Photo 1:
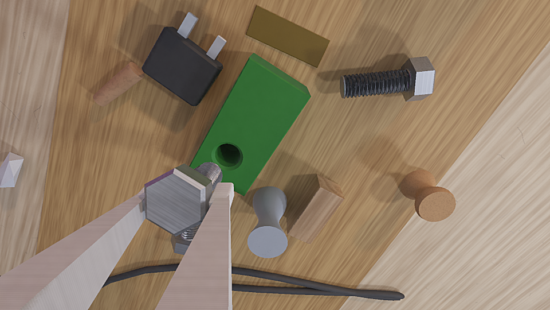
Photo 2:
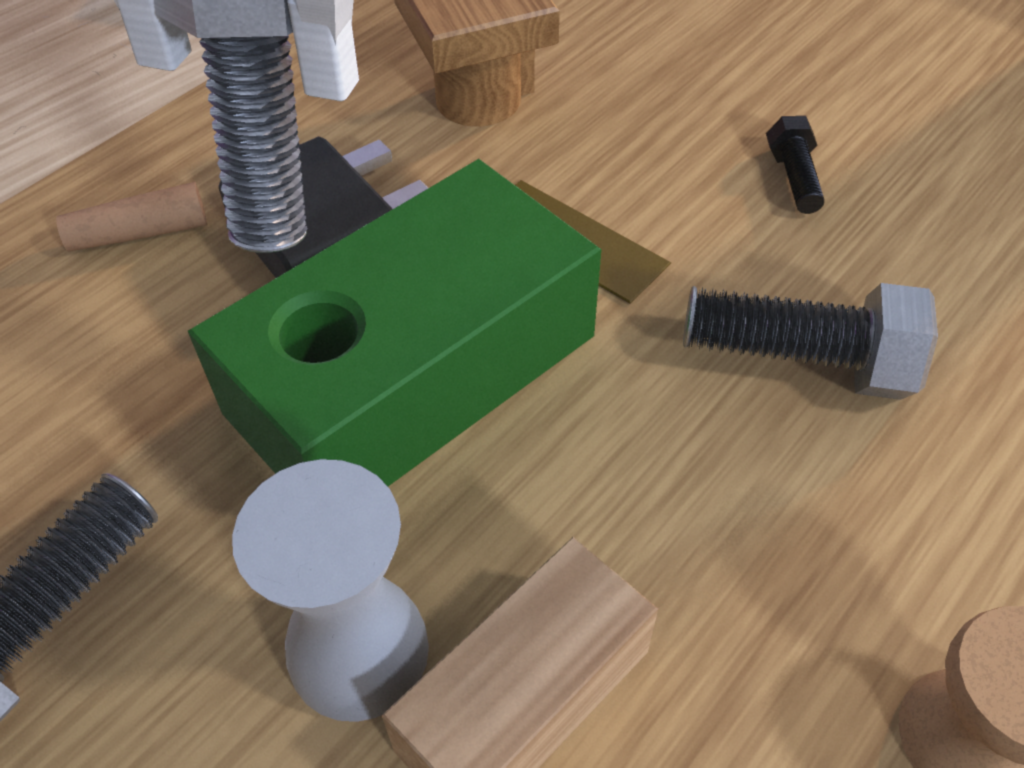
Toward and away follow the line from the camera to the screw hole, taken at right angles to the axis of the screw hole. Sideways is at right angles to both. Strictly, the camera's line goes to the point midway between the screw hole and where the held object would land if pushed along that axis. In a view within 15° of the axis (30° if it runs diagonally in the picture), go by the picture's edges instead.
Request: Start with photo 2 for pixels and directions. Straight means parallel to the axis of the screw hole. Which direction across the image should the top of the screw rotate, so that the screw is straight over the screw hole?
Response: Left
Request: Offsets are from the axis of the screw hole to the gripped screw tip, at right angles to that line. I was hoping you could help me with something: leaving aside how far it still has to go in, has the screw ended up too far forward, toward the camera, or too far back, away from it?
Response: back
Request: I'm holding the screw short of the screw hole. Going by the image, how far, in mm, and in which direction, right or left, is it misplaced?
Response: 4.8 mm, left
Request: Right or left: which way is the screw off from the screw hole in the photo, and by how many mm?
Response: Left, 4.8 mm
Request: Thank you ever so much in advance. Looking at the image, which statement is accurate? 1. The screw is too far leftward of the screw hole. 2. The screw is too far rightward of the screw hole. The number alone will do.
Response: 1
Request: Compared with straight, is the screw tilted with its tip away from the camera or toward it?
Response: It's tilted with its tip toward the camera.
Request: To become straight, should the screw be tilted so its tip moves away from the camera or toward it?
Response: It should be tilted so its tip moves away from the camera.
